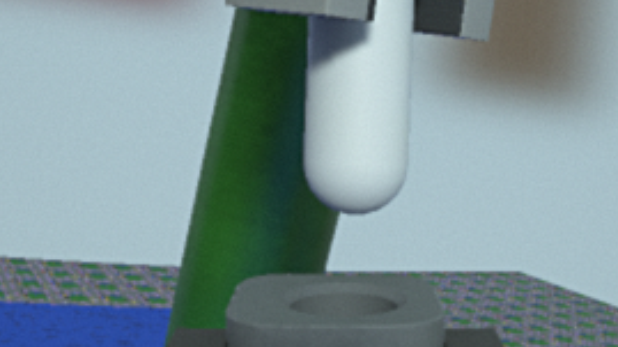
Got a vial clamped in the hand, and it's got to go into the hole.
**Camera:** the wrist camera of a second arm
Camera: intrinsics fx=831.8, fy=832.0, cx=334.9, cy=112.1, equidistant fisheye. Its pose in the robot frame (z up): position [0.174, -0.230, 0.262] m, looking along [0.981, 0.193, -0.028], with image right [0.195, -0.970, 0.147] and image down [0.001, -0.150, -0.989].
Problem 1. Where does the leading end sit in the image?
[354, 213]
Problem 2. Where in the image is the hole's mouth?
[343, 298]
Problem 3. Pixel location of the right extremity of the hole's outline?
[398, 298]
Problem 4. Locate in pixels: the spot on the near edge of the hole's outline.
[343, 313]
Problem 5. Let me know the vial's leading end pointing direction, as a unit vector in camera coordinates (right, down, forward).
[-0.04, 1.00, -0.02]
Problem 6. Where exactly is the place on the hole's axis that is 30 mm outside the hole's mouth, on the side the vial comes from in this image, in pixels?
[344, 114]
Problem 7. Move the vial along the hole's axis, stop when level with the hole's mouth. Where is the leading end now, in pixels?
[354, 299]
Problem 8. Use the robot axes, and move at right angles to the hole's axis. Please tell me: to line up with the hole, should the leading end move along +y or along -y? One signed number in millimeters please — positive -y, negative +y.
-1.7
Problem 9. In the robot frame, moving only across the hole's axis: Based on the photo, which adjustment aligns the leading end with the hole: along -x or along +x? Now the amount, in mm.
+x, 0.3 mm
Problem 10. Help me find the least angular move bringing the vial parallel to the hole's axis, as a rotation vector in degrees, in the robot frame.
[-1, -4, 1]
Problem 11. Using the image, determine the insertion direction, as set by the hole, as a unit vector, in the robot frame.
[0.05, -0.14, -0.99]
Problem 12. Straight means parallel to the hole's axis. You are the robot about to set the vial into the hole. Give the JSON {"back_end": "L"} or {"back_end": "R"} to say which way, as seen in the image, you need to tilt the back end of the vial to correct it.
{"back_end": "L"}
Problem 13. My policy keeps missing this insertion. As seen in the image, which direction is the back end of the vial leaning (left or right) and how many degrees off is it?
Right, 2 degrees
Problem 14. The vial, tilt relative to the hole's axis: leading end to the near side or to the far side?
Near side
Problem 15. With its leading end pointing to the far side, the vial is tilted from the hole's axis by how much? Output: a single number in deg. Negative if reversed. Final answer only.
-4
